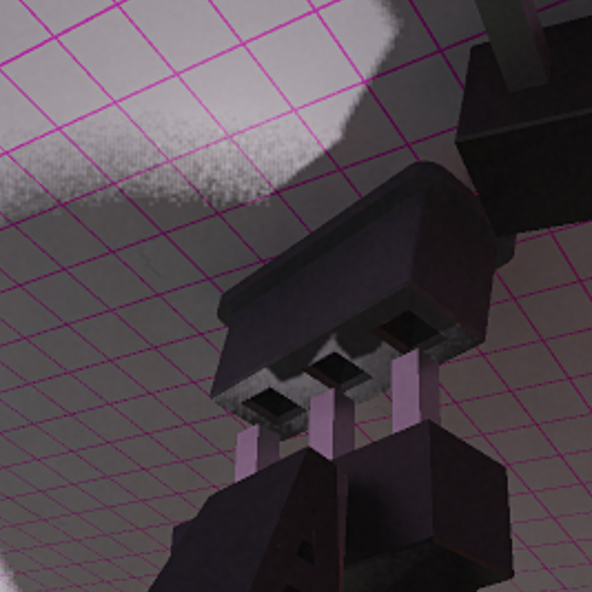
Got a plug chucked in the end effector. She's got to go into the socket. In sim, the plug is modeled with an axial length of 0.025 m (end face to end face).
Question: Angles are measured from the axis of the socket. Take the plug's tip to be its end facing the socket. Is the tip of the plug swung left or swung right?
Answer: It's swung left.

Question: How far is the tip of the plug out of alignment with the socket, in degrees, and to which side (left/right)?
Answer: 10 degrees, left

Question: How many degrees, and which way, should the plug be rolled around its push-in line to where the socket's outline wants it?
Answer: 7° counterclockwise.

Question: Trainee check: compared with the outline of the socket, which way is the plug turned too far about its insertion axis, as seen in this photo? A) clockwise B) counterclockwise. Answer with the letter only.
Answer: A

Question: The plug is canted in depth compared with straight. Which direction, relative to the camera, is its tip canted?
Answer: Toward the camera

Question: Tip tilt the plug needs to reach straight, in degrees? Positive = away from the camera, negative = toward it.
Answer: +2°

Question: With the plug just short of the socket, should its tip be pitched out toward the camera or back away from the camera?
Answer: Back away from the camera
